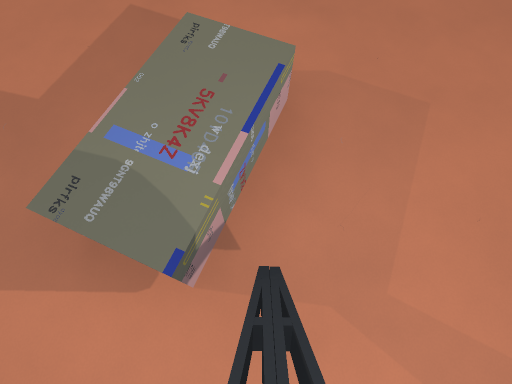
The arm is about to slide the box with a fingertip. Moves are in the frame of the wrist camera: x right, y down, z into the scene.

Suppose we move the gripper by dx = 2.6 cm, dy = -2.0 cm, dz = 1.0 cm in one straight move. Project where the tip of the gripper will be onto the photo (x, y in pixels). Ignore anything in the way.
(328, 222)

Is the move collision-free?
Yes

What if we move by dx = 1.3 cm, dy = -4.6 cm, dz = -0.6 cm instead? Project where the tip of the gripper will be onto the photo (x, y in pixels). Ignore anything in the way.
(302, 158)

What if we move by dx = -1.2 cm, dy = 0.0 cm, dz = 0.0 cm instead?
(239, 275)

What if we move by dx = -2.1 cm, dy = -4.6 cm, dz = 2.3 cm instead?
(222, 166)

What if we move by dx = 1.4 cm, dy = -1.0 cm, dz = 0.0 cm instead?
(302, 251)

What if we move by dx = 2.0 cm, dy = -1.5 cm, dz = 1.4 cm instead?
(311, 233)

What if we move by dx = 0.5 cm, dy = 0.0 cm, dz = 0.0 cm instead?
(281, 275)
